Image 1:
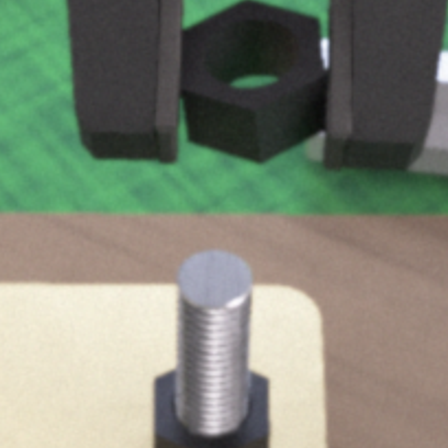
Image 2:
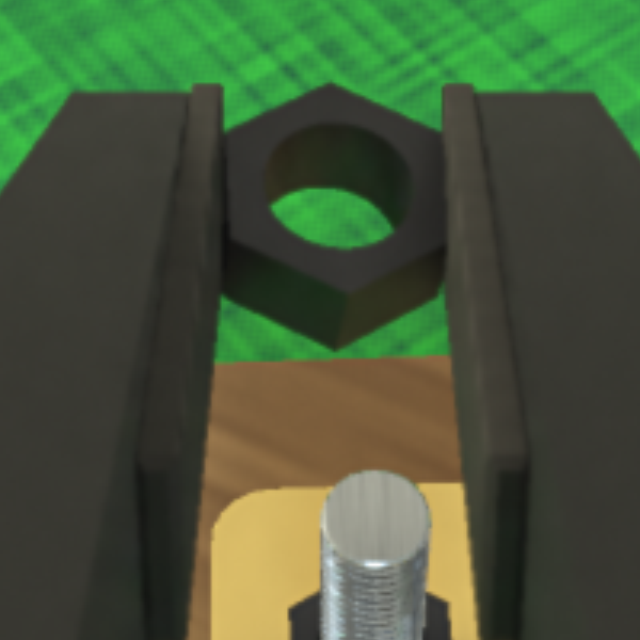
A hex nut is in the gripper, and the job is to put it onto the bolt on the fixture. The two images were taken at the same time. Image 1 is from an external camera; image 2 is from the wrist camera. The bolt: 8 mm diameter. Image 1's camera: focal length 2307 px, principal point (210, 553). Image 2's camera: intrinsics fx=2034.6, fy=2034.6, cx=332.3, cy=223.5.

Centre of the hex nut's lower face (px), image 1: (256, 109)
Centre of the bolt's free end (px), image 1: (215, 278)
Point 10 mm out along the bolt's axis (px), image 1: (216, 212)
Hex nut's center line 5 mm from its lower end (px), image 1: (252, 68)
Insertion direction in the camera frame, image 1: [-0.02, 0.54, 0.84]
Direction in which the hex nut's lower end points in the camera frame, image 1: [0.09, 0.59, 0.80]
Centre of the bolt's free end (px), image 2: (375, 516)
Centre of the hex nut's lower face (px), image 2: (326, 247)
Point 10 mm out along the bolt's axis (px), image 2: (378, 443)
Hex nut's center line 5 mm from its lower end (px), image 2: (335, 201)
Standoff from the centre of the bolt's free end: 27.7 mm
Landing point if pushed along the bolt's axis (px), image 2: (327, 476)
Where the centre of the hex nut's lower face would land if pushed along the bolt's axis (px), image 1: (247, 303)
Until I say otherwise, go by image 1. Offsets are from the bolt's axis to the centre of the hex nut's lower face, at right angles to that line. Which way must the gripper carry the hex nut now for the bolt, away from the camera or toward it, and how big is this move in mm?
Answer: Away from the camera, 3.2 mm.
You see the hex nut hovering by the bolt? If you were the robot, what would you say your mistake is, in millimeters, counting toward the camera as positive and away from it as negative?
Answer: +3.2 mm
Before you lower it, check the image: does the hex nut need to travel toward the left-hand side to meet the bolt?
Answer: Yes
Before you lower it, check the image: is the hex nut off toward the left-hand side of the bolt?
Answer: No
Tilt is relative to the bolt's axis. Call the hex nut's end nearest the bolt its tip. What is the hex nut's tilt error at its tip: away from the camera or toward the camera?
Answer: The tip is off by 3° toward the camera.
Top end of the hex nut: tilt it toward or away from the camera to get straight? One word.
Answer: toward
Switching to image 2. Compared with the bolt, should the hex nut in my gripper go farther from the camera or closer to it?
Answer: It should go closer to the camera.
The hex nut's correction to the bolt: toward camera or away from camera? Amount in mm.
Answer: Toward camera, 3.1 mm.
